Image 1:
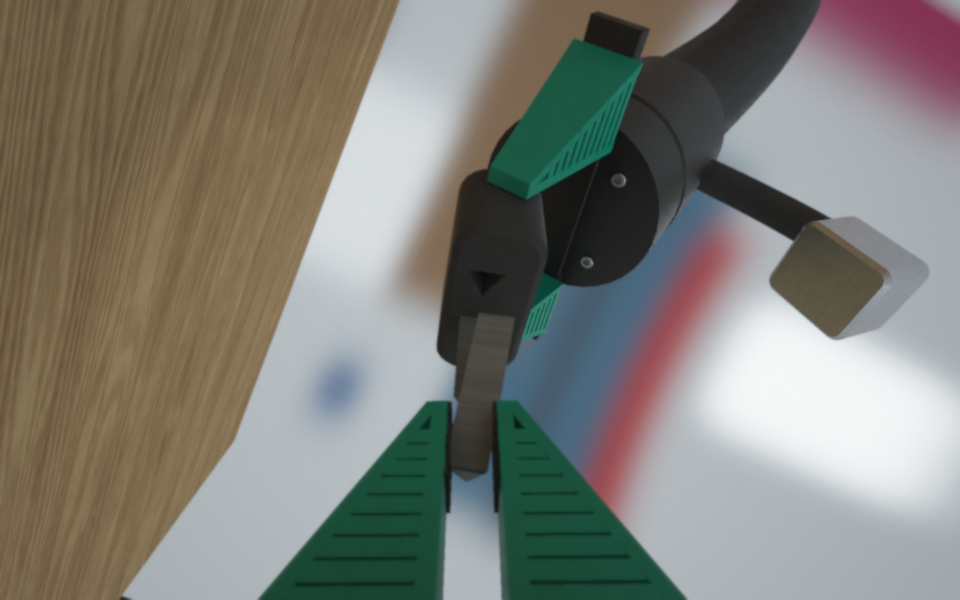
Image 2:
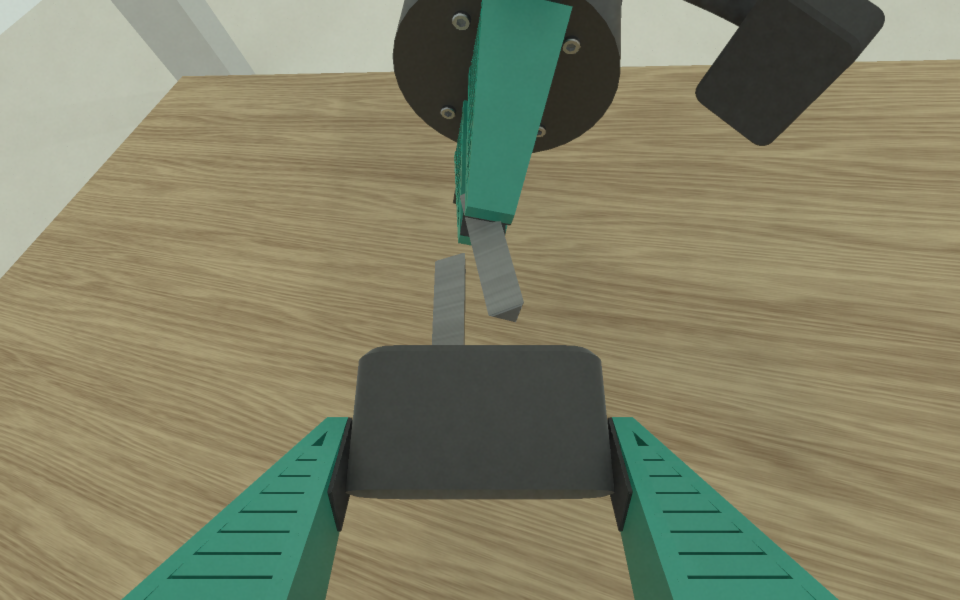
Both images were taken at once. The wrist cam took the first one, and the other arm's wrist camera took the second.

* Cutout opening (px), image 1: x=484, y=280
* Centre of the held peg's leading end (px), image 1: x=496, y=320
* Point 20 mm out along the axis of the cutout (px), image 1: x=482, y=338
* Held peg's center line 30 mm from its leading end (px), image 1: x=473, y=436
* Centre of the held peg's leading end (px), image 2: x=509, y=315
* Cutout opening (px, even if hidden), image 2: x=523, y=363
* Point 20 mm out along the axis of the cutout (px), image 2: x=520, y=284
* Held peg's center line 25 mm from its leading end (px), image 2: x=487, y=231
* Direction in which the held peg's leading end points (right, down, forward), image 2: [0.20, 0.83, -0.52]
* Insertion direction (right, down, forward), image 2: [0.00, 0.91, -0.42]
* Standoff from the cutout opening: 10 mm
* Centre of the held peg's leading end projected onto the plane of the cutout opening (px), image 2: x=511, y=358
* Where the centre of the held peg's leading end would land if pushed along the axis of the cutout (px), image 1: x=497, y=292

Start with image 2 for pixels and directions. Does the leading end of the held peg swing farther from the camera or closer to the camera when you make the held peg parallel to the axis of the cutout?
Farther

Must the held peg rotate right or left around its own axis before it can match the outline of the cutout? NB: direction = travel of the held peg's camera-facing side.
Left

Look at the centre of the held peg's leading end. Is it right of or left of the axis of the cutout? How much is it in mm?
Left, 3 mm

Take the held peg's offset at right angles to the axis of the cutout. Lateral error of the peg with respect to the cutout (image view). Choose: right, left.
Left

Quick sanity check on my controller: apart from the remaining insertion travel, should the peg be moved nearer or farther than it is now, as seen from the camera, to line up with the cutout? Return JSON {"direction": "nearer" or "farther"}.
{"direction": "farther"}

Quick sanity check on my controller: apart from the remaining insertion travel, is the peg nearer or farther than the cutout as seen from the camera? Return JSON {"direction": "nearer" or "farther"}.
{"direction": "nearer"}

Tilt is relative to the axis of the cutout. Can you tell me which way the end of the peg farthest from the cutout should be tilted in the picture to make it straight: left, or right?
Right

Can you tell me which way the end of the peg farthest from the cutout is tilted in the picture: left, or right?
Left

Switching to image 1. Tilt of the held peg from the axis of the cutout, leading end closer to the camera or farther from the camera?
Closer

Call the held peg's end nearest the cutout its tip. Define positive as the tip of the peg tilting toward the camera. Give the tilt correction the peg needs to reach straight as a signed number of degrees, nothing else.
-10
